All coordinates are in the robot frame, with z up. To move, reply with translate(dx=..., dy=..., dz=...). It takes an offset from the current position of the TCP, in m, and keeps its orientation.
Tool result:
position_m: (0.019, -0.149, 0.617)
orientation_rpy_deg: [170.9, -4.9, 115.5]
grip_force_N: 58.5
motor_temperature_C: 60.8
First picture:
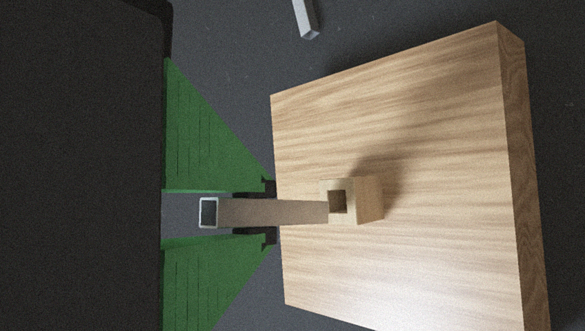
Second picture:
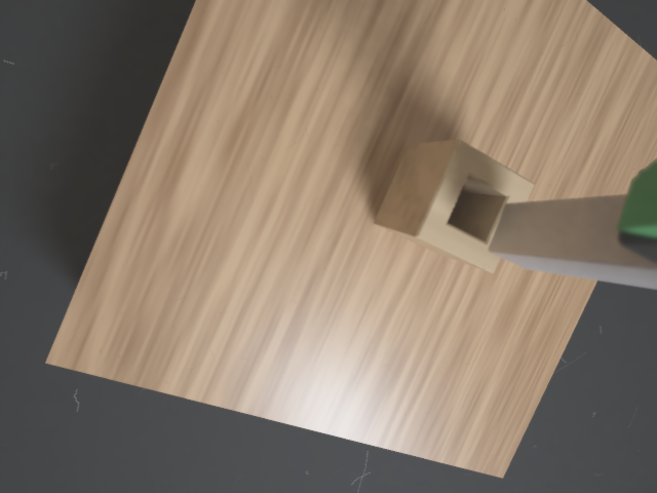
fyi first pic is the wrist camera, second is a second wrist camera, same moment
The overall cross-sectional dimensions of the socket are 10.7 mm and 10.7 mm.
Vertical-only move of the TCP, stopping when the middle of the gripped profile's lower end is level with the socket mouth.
translate(dx=0.000, dy=0.000, dz=-0.009)
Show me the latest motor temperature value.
60.8 C
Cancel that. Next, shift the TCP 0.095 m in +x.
translate(dx=0.095, dy=0.000, dz=0.000)
